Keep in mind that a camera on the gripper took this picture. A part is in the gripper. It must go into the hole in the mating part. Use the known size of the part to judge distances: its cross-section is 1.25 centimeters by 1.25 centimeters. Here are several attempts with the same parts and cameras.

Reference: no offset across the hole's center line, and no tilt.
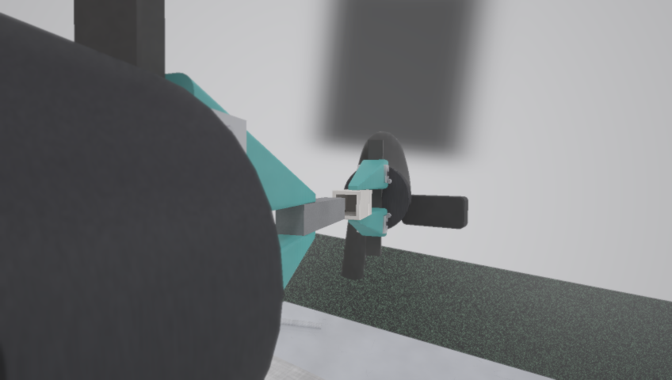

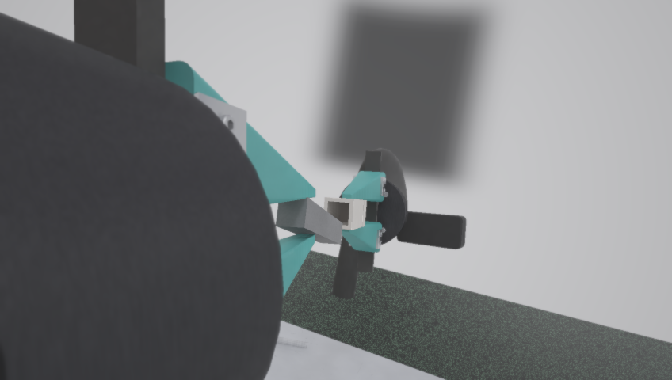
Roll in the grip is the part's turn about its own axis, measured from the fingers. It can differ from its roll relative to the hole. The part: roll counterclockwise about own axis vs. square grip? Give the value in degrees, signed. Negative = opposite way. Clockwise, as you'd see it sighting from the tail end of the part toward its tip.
0

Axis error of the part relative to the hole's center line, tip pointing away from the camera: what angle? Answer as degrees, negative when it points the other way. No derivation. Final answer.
4

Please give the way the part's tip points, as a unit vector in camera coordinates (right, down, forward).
[0.24, 0.25, 0.94]

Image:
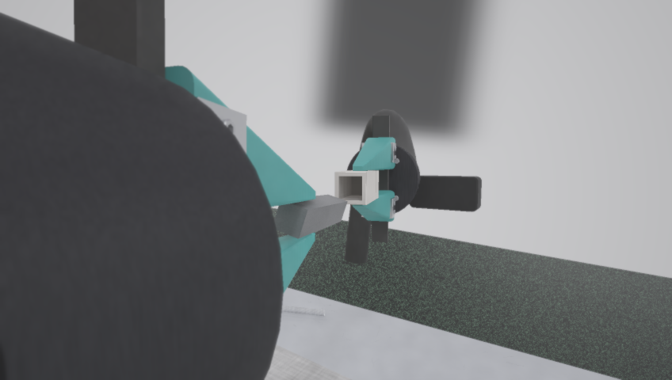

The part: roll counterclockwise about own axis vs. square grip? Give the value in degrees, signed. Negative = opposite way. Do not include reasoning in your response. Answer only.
-17

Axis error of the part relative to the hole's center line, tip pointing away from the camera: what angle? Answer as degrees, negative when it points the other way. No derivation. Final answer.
1

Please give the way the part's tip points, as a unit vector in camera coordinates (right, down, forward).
[0.28, -0.03, 0.96]

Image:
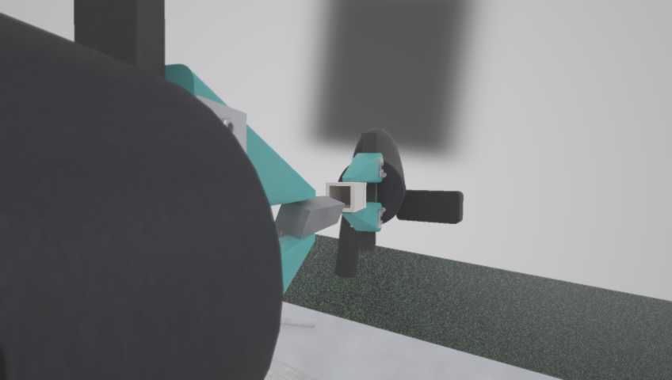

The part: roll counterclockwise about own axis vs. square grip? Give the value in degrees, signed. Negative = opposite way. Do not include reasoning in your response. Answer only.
-21

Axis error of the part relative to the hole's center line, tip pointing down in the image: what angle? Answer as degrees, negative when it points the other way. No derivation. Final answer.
1

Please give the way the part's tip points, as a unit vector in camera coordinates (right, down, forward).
[0.25, -0.01, 0.97]

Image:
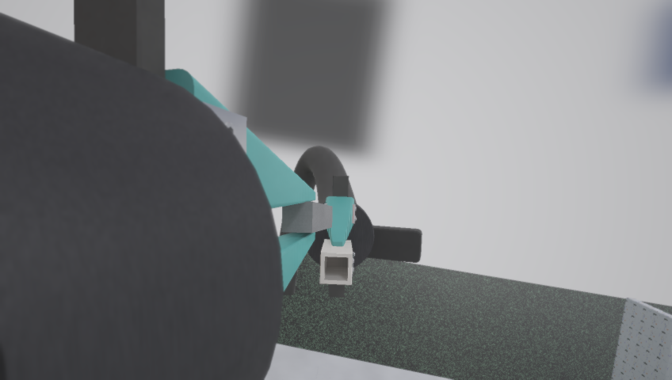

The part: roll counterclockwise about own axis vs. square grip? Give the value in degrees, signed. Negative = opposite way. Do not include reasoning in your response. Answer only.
0

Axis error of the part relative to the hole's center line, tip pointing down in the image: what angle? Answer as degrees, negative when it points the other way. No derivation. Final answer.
6

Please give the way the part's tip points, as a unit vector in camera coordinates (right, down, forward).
[0.12, 0.07, 0.99]

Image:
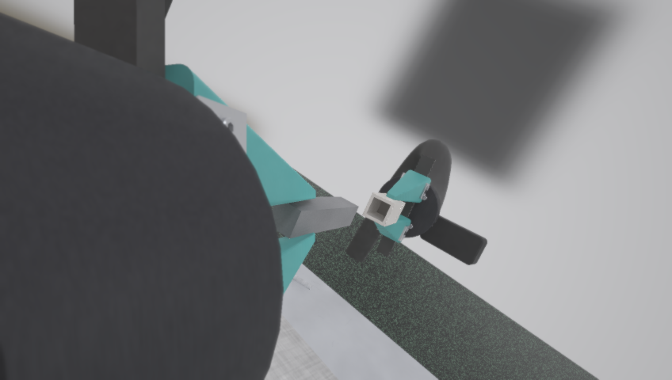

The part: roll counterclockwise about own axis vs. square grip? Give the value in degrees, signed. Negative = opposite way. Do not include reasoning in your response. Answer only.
-25

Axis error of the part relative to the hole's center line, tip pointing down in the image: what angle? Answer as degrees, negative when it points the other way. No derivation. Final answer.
0

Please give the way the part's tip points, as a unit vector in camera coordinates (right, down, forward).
[0.42, 0.01, 0.91]

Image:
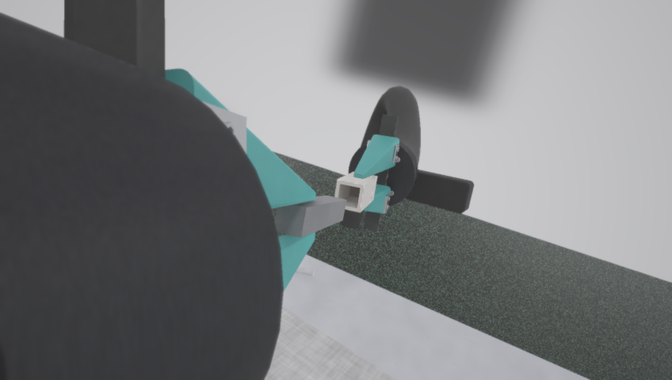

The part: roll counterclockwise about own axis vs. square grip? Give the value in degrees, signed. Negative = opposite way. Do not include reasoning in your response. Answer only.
-11

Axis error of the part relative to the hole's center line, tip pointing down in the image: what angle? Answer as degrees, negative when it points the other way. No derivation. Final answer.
9

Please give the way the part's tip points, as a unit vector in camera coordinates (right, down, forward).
[0.28, -0.03, 0.96]

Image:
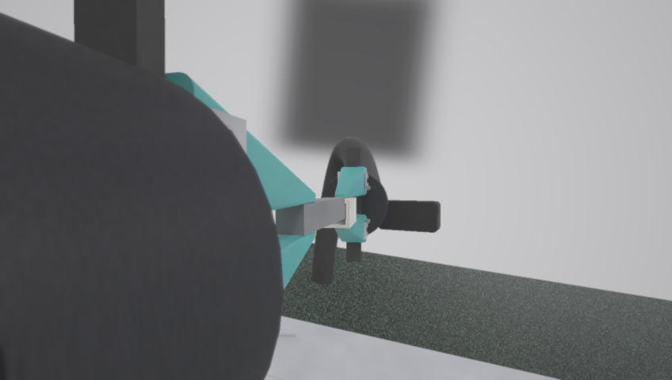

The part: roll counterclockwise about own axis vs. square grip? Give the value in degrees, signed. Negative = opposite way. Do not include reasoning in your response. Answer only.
1

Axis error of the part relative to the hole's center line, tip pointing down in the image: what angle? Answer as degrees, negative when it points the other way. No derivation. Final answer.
0

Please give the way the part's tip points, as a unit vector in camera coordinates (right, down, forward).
[0.28, -0.03, 0.96]
